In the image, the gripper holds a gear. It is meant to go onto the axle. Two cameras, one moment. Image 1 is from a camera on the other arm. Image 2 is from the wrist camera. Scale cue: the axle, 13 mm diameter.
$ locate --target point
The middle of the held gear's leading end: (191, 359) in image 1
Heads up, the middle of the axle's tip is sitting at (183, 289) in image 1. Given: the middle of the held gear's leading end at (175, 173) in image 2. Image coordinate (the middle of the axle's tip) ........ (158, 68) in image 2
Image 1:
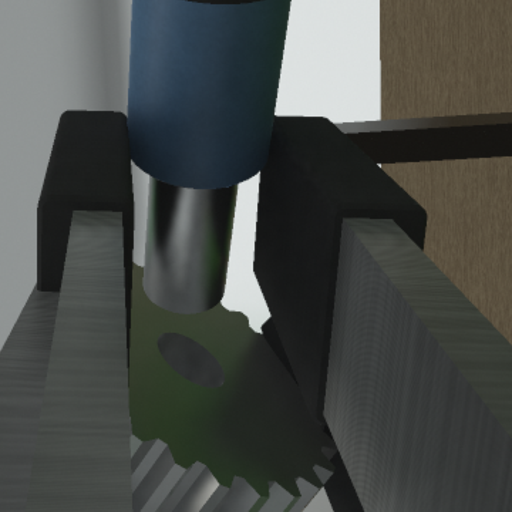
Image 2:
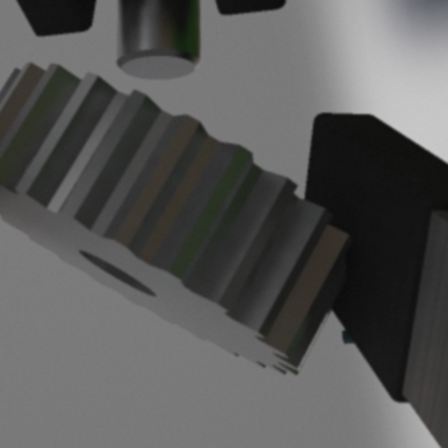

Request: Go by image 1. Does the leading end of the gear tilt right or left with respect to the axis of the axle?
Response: right
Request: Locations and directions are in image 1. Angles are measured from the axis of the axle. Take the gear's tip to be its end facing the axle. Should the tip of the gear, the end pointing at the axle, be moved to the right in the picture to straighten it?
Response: No
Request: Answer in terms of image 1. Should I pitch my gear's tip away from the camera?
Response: No.
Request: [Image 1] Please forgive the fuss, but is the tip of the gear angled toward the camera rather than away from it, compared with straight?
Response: No
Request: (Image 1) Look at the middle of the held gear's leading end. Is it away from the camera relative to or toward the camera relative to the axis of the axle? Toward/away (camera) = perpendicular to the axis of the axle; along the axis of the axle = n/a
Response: away
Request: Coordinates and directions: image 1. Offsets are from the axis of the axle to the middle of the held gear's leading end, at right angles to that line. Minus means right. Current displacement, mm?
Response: -2 mm
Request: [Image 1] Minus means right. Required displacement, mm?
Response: 2 mm
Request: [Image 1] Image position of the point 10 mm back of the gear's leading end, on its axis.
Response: (161, 401)
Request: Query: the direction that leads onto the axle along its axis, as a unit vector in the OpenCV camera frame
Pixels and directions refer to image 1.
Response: [0.01, -0.82, -0.57]
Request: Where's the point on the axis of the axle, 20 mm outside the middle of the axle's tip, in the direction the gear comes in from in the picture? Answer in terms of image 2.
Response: (157, 195)
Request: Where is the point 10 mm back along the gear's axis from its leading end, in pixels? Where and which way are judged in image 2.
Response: (142, 230)
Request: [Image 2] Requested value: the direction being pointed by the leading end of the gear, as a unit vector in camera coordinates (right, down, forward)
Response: [0.51, -0.84, 0.16]
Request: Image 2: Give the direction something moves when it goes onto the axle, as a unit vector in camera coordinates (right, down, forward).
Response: [0.03, -0.98, 0.20]
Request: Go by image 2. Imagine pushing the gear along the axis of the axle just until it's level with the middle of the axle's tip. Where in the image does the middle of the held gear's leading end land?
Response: (175, 68)
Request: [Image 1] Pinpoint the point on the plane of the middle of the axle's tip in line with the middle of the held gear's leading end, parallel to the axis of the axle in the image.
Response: (198, 286)
